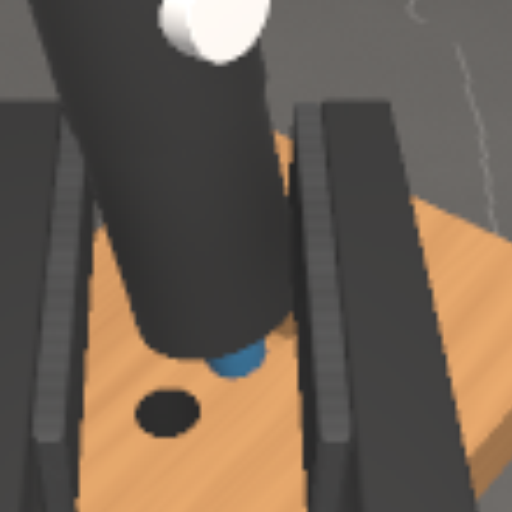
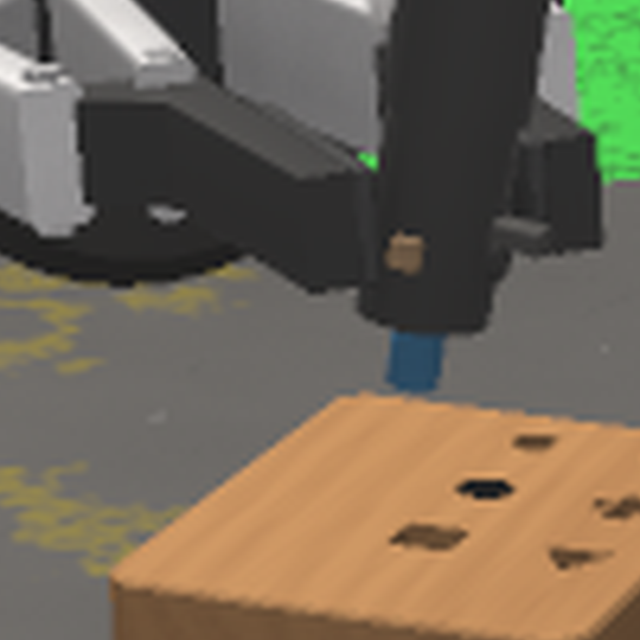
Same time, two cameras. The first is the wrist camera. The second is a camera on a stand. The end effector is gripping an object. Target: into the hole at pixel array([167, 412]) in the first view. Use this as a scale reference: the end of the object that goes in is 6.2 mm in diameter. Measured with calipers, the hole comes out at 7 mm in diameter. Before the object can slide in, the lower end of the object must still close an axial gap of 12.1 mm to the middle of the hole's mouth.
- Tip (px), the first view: (236, 356)
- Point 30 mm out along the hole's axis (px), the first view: (140, 199)
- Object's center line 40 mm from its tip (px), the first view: (145, 17)
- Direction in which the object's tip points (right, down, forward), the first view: [0.20, 0.76, 0.62]
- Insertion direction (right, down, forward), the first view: [0.07, 0.75, 0.65]
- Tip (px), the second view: (411, 384)
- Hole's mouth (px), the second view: (485, 488)
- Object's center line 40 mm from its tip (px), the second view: (464, 42)
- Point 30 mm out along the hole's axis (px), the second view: (490, 235)
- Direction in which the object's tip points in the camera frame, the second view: [-0.16, 0.93, 0.34]
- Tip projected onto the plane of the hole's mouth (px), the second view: (410, 485)
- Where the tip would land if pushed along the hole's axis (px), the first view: (242, 435)
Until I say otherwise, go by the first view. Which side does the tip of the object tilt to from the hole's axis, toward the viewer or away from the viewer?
Toward
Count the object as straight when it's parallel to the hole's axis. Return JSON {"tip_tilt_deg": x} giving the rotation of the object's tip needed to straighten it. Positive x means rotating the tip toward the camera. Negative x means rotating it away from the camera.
{"tip_tilt_deg": -2}
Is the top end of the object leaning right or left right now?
Left
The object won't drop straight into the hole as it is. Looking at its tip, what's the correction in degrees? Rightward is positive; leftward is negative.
-7°
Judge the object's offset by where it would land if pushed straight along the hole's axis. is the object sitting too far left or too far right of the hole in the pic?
too far right
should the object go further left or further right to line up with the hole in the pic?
further left
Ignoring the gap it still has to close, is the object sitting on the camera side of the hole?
Yes
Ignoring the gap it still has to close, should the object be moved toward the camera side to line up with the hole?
No
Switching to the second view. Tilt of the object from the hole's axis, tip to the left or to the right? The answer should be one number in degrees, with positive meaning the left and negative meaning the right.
8
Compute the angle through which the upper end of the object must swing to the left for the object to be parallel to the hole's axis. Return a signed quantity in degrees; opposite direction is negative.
8
